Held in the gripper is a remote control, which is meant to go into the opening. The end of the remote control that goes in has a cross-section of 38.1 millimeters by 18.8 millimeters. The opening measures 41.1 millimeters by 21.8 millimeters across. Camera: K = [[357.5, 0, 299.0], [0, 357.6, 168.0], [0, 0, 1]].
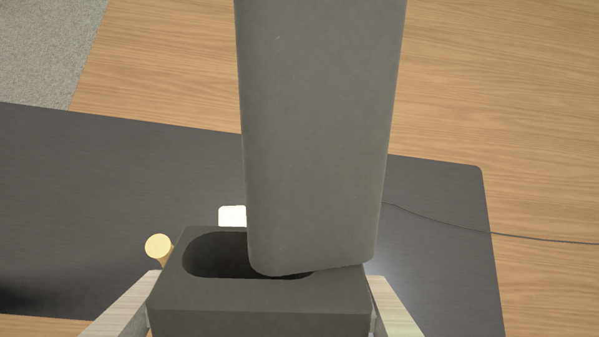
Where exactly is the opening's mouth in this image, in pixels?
(252, 253)
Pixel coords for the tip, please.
(311, 251)
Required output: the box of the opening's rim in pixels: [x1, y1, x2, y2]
[181, 231, 320, 279]
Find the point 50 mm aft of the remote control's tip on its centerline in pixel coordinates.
(317, 87)
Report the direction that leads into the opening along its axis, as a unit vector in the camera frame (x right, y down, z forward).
[-0.03, 0.90, 0.43]
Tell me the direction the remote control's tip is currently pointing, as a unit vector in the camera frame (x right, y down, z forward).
[-0.01, 0.90, 0.43]
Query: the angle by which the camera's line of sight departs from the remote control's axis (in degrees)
52°
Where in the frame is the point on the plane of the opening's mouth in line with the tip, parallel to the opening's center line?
(311, 252)
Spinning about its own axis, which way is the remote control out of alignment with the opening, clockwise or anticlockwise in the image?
It's out anticlockwise.
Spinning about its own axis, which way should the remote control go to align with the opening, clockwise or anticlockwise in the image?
It should go clockwise.
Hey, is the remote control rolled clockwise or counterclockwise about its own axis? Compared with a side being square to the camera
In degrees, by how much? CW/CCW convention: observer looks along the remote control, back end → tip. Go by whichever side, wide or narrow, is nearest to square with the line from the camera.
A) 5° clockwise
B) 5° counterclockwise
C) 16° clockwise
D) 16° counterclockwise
D
